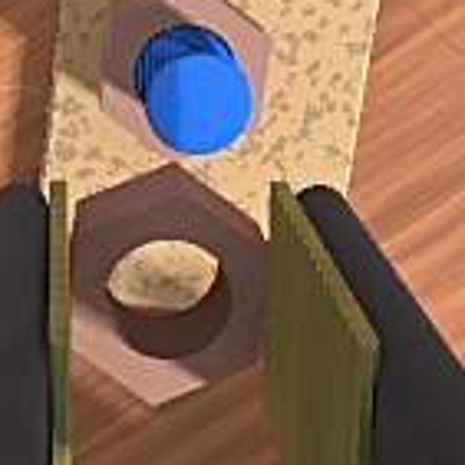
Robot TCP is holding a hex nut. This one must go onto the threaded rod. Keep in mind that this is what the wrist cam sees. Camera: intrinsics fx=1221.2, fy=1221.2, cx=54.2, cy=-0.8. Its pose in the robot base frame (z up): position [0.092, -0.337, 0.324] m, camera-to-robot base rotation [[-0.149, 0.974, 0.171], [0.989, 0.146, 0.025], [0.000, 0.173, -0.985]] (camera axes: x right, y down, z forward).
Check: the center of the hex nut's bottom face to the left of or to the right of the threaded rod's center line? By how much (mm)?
Left, 9.0 mm
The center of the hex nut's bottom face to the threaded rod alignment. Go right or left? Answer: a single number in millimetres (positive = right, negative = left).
9.0
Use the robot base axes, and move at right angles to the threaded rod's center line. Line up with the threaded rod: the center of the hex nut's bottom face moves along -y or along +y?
+y
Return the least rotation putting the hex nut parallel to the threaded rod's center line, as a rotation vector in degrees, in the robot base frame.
[0, 0, 0]
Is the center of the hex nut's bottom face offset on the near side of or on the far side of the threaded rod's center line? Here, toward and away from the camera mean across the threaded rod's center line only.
Far side
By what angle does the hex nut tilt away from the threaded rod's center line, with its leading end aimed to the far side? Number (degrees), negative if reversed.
0
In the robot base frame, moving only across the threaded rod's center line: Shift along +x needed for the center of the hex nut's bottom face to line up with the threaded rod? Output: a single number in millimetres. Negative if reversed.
-15.8
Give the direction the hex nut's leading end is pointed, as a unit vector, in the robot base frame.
[0.00, 0.00, -1.00]
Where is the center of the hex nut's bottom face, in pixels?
(159, 260)
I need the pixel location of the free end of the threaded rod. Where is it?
(199, 105)
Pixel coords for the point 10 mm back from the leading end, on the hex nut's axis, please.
(168, 299)
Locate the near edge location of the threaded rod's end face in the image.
(184, 55)
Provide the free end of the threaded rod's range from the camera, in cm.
13.4 cm
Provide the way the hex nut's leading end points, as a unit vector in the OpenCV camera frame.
[0.00, -0.17, 0.98]
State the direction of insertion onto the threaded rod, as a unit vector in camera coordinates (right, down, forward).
[0.00, -0.17, 0.99]
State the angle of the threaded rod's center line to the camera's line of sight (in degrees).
16°
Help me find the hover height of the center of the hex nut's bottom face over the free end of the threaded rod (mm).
6.0 mm
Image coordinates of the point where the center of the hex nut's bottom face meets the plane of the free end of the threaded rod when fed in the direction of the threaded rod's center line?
(154, 239)
